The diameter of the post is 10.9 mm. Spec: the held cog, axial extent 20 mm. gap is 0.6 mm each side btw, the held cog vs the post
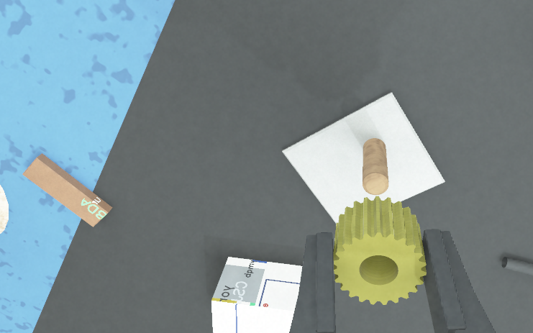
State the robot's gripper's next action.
Shift the held cog 1 mm farther from the camera. Then slide it straight on.

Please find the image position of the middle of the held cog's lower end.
(377, 231)

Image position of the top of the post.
(375, 186)

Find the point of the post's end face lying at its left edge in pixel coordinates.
(366, 186)

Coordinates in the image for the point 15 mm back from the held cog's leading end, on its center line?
(378, 260)

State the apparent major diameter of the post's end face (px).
19 px

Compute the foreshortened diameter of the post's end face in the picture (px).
16 px

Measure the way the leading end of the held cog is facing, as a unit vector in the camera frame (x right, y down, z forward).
[0.09, -0.45, 0.89]

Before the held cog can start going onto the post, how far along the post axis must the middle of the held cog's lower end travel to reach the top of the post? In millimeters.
30 mm

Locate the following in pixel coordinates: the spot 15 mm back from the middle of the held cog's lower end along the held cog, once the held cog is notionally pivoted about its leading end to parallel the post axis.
(378, 260)

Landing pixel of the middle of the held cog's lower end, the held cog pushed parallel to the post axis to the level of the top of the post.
(375, 184)
